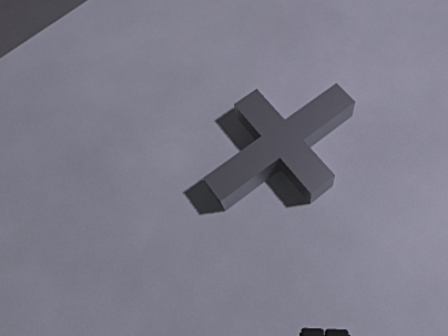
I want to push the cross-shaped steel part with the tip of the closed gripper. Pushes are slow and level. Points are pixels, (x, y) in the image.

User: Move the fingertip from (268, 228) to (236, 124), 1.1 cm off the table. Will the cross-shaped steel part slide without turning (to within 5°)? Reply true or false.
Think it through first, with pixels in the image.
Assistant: In the image, it goes mostly up.
The center of mass is at (282, 144).
The push's line passes left of the center of mass.
Pushing up, left of the center of mass, turns it clockwise.
Answer: false
